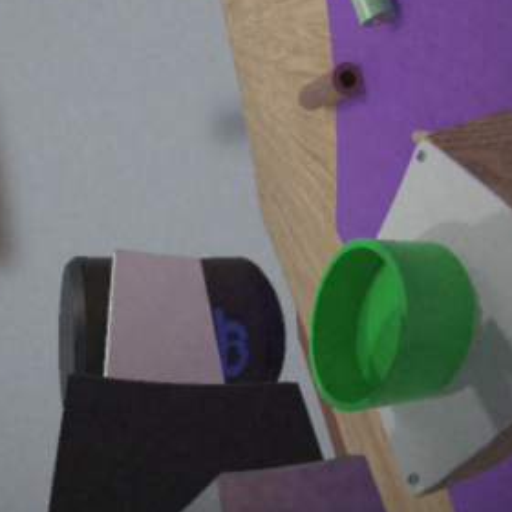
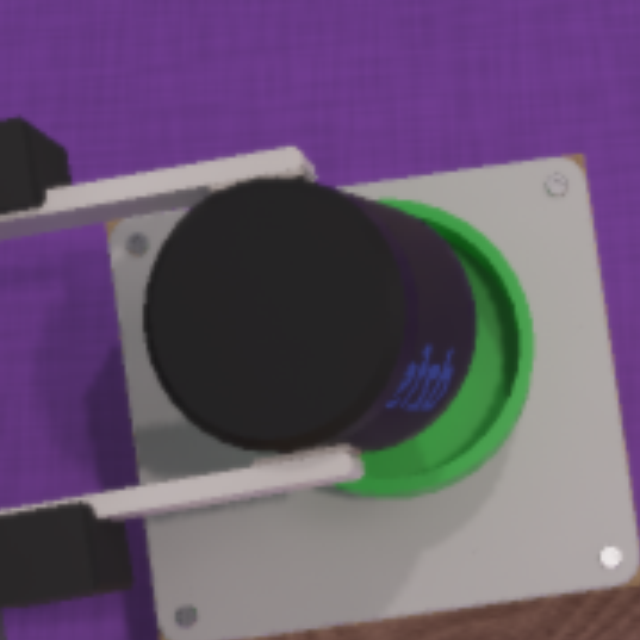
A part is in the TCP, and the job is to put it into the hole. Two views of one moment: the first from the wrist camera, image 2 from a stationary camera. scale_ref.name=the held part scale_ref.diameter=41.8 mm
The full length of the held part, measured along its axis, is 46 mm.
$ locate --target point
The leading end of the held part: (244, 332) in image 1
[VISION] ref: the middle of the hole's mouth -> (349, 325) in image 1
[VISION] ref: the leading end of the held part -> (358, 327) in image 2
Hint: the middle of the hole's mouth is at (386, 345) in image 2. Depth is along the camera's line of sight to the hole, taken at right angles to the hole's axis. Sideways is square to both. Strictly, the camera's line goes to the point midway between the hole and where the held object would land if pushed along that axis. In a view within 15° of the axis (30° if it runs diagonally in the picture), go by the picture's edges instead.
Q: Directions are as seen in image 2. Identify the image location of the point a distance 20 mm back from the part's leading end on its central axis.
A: (321, 322)

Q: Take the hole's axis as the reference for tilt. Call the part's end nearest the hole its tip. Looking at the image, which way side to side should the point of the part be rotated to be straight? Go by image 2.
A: Left

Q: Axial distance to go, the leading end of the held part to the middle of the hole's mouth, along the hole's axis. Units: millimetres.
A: 33.5 mm

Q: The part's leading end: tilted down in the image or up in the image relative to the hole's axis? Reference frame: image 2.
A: up

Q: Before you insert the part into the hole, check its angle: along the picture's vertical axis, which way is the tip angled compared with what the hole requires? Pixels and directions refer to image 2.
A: Up

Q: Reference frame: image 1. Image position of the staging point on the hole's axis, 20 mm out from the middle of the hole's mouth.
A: (289, 325)

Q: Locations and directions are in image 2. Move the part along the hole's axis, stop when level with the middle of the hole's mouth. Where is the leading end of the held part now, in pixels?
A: (368, 347)

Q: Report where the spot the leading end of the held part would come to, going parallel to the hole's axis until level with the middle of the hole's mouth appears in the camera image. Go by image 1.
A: (353, 333)

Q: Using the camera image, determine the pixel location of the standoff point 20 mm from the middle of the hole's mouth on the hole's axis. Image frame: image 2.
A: (381, 334)

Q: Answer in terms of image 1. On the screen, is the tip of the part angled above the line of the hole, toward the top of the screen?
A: Yes

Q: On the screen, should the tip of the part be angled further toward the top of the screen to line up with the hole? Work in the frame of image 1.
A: No
